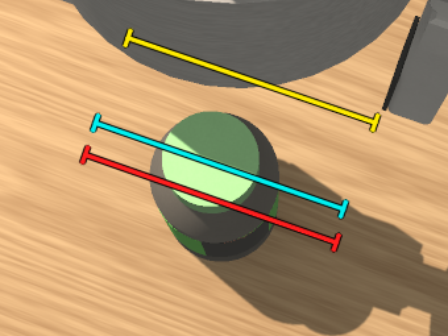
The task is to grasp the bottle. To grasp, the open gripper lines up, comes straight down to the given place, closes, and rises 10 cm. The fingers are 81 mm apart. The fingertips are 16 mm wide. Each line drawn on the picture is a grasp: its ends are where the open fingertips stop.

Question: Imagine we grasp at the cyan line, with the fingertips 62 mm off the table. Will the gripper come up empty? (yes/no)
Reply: no
